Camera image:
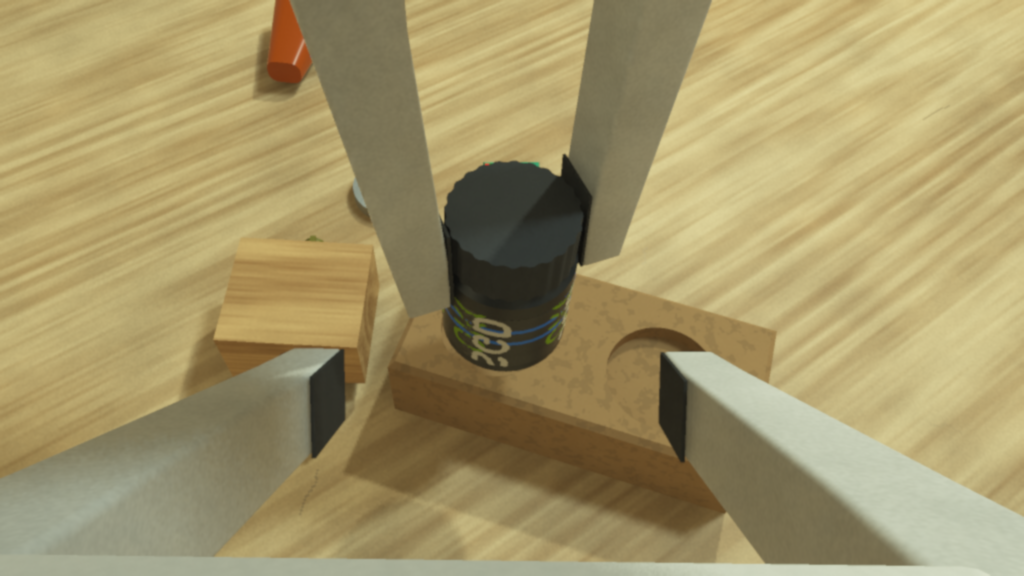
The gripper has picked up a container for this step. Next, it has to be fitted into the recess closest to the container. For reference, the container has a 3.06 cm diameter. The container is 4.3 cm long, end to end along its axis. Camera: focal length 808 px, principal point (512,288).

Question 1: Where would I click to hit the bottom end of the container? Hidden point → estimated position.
(503,322)
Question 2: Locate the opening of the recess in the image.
(496,326)
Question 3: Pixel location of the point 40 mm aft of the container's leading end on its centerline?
(512,221)
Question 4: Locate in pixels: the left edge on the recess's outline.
(441,322)
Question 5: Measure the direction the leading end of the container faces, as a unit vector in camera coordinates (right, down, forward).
[-0.06, 0.56, 0.82]
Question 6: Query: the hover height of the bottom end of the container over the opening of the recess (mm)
25.7 mm
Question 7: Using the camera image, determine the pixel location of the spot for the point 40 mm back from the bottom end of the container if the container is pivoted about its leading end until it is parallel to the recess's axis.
(510,226)
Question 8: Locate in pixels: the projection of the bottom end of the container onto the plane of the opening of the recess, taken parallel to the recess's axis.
(499,368)
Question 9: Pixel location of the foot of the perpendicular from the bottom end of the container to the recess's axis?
(499,277)
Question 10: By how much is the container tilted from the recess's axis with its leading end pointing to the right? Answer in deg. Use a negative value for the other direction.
-1
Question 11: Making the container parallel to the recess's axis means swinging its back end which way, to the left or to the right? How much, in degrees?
left, 1°
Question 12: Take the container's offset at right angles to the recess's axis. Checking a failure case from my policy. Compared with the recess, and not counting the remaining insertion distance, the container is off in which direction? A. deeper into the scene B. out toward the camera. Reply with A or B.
B
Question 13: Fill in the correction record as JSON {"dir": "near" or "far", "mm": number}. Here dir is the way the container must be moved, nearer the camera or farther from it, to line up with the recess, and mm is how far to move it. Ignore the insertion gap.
{"dir": "far", "mm": 13.4}
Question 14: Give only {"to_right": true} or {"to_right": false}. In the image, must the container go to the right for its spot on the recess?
{"to_right": false}
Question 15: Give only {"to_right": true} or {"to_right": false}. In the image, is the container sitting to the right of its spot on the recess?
{"to_right": true}
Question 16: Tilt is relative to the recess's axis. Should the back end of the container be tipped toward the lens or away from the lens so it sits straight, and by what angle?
Toward the lens, 2°
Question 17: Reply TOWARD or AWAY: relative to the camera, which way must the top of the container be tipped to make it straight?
TOWARD
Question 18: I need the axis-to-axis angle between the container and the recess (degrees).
2°
